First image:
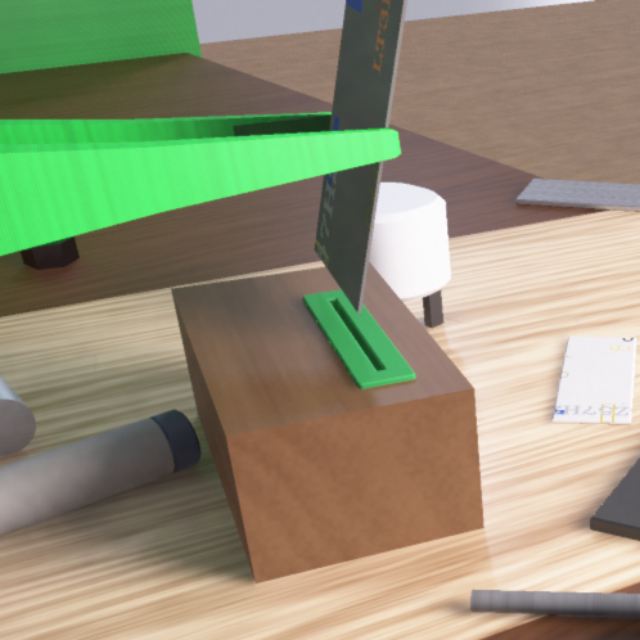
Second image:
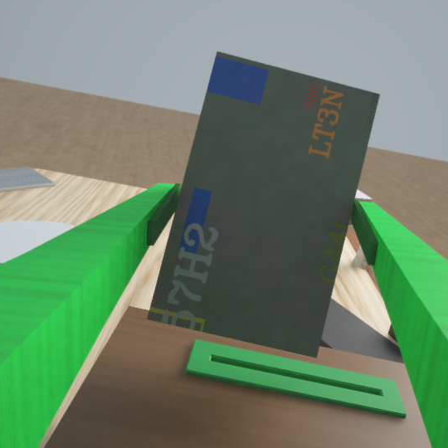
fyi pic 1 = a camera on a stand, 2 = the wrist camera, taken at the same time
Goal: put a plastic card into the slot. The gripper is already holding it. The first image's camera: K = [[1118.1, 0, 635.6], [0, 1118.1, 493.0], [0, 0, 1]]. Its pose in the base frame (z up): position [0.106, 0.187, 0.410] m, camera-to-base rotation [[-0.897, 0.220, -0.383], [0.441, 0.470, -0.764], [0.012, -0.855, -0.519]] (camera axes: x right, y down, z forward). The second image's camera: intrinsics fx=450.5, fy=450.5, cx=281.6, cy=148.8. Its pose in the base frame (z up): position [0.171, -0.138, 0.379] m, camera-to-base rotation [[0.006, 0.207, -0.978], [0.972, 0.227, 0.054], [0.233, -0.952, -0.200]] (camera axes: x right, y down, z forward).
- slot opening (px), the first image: (354, 331)
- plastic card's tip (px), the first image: (336, 280)
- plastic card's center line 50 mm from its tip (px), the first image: (359, 106)
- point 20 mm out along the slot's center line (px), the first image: (345, 263)
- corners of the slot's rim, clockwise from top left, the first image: (328, 299), (335, 298), (384, 368), (376, 369)
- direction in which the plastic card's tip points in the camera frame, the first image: [-0.24, 0.87, 0.42]
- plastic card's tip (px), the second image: (232, 338)
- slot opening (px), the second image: (297, 375)
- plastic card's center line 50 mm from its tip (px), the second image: (271, 182)
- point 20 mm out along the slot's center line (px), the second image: (312, 319)
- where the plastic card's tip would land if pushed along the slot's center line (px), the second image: (227, 358)
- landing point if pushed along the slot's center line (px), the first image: (339, 304)

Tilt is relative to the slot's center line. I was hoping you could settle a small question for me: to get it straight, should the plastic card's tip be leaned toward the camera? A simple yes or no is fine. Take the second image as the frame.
No

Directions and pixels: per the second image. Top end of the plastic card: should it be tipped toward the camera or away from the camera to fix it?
toward

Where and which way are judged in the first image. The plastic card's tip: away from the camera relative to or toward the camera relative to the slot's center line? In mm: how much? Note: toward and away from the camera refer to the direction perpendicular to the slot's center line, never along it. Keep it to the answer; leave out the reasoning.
away, 22 mm

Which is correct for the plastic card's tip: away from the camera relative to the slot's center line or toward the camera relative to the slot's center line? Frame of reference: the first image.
away

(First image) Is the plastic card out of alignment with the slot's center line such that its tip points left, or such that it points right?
left

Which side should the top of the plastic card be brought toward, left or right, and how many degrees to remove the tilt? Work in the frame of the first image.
Left, 14°
